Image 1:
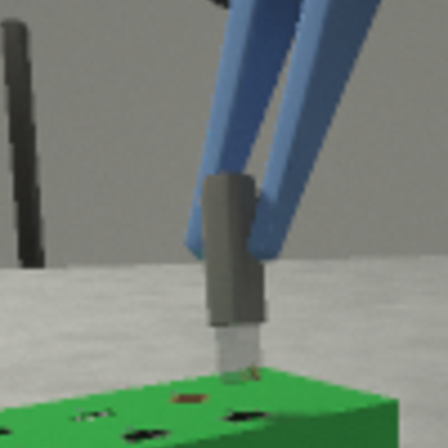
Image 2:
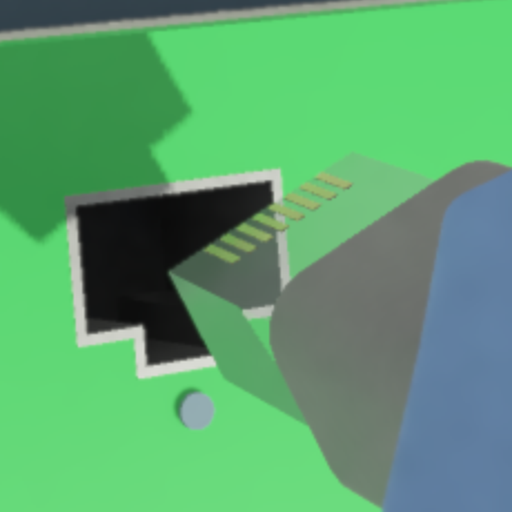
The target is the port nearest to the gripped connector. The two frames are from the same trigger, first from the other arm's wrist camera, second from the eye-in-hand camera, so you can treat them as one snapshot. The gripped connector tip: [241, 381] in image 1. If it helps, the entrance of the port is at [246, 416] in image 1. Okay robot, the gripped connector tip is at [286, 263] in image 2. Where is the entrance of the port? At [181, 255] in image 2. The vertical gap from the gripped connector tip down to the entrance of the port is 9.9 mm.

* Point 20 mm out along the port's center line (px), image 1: [244, 343]
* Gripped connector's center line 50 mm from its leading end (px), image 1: [229, 192]
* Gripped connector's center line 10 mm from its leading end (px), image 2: [375, 302]
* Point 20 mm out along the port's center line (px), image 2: [363, 272]
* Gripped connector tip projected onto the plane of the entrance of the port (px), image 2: [200, 255]
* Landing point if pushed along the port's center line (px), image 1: [242, 417]
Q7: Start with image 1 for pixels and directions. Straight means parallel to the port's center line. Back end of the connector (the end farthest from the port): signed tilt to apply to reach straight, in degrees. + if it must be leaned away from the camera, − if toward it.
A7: -9°
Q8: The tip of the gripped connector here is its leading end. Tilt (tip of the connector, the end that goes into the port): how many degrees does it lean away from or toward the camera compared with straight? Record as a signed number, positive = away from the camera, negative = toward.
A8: -9°
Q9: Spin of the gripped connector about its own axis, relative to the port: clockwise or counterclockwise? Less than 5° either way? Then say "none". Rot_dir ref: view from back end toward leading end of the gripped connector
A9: Counterclockwise
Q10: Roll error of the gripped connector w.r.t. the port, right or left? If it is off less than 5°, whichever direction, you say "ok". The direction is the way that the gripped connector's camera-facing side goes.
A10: Right
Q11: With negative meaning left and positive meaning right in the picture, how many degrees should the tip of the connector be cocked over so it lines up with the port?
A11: -2°
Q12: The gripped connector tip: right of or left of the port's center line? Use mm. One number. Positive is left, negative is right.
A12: 1
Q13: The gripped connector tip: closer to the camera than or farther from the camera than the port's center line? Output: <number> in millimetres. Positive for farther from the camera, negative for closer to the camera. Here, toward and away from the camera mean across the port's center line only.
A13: -1
